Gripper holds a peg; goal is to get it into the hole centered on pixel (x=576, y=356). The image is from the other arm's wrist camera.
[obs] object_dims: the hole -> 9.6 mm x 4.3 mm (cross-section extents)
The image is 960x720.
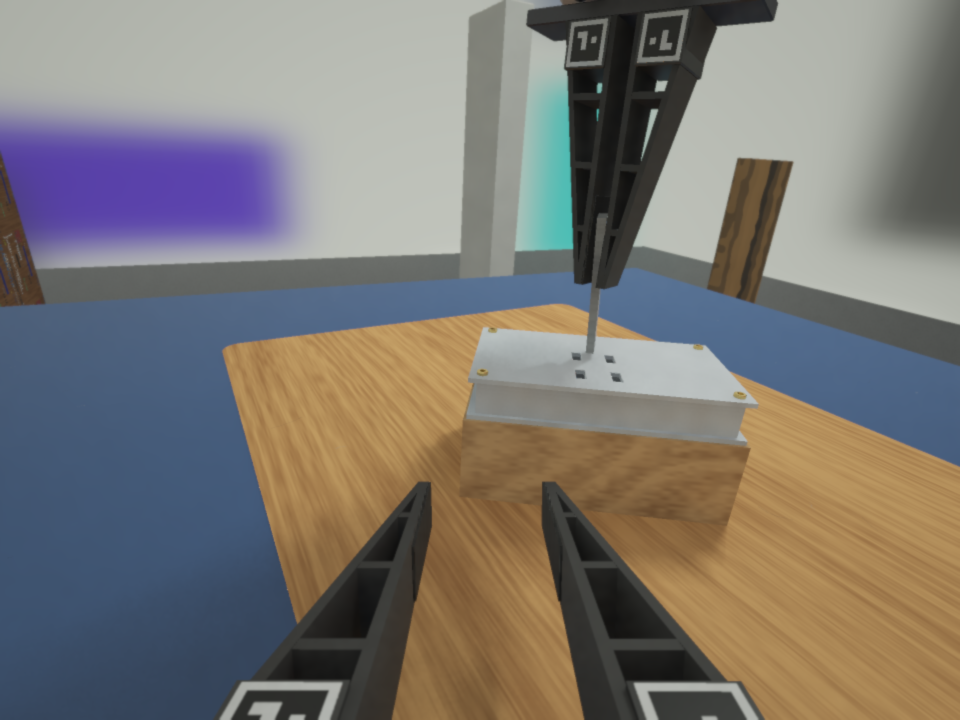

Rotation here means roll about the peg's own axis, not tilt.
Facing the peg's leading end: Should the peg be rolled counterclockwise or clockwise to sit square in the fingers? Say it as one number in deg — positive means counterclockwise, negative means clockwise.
21
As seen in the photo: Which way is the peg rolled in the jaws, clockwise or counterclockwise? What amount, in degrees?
Counterclockwise, 21°
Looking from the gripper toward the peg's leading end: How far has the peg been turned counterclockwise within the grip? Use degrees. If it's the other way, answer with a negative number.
21
